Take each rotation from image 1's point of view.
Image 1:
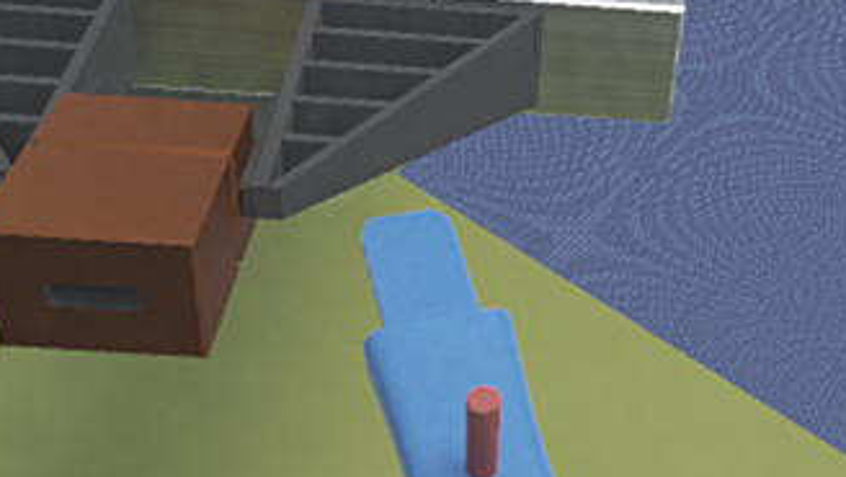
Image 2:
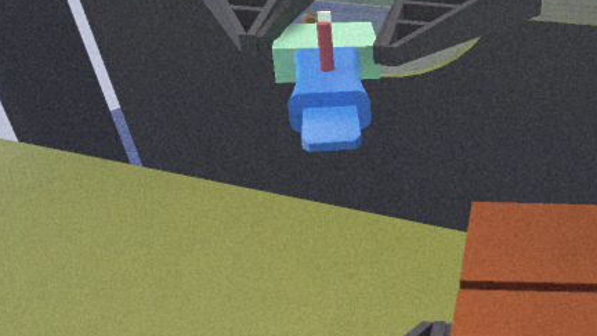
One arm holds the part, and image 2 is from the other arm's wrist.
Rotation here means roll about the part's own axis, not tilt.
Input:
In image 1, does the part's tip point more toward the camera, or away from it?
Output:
away
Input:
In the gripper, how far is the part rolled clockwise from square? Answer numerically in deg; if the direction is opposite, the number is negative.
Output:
2.9
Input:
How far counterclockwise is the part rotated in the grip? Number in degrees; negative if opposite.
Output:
-2.9
